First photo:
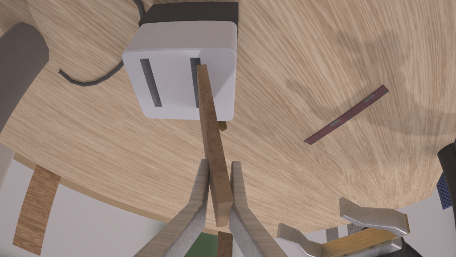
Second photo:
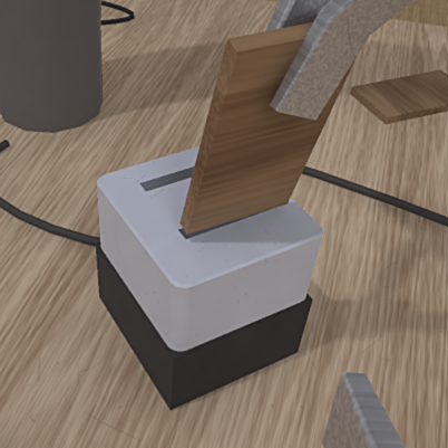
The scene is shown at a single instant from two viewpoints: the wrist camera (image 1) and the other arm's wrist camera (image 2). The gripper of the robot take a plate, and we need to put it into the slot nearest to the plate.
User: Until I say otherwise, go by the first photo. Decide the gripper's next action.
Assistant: Swing the plate's rear end 12° to the left and 3° further from the camera, pivoting on its tip. Twist it 2° anticlockwise, as seen from its rear end. Move the plate 3.4 mm to the left and 0.6 mm nearer to the camera. Then guide it straight in.
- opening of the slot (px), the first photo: [197, 85]
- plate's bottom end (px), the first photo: [202, 92]
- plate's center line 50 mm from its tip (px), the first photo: [214, 164]
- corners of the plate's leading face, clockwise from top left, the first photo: [196, 64], [206, 64], [207, 114], [199, 114]
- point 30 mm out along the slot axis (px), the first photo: [190, 123]
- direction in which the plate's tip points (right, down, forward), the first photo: [-0.18, -0.79, 0.58]
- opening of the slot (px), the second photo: [231, 217]
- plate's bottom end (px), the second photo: [234, 213]
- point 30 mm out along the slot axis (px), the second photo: [240, 148]
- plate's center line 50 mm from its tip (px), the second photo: [273, 107]
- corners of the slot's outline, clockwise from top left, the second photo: [177, 229], [274, 196], [283, 205], [185, 239]
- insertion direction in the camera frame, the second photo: [-0.01, 0.71, 0.71]
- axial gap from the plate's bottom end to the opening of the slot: 4.6 mm
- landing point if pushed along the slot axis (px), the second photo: [233, 223]
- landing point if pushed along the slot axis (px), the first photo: [203, 87]
